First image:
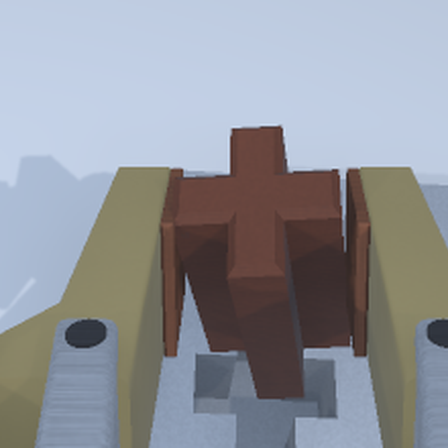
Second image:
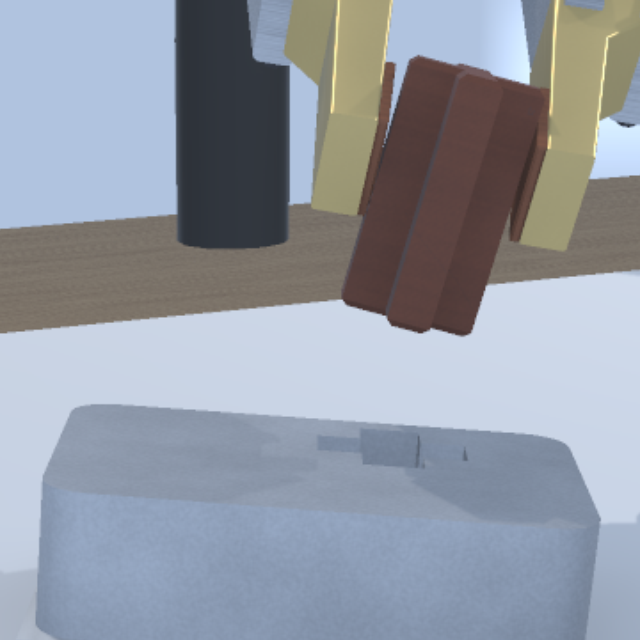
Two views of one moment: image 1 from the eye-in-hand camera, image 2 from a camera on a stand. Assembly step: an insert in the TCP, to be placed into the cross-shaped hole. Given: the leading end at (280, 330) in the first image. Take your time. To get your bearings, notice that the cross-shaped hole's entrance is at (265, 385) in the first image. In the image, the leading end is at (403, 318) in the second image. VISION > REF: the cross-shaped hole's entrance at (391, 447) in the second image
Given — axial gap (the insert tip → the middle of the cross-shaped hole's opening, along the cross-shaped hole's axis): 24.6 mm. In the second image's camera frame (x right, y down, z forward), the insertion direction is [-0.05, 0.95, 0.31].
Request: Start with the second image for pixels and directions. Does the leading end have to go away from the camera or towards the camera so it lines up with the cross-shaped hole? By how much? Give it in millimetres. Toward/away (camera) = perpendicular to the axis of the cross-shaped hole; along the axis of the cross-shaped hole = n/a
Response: 0 mm
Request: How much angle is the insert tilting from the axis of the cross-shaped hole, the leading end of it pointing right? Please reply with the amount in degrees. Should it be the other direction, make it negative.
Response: -11
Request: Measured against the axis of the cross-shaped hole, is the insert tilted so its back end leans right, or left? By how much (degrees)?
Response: 11 degrees right
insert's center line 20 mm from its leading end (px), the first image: (270, 277)
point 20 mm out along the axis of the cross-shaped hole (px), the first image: (277, 342)
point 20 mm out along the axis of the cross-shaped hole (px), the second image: (401, 342)
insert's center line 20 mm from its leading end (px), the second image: (435, 212)
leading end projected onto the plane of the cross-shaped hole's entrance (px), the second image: (391, 448)
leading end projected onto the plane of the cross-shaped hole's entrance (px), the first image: (265, 384)
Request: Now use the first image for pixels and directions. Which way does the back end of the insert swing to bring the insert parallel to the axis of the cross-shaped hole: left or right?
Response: right
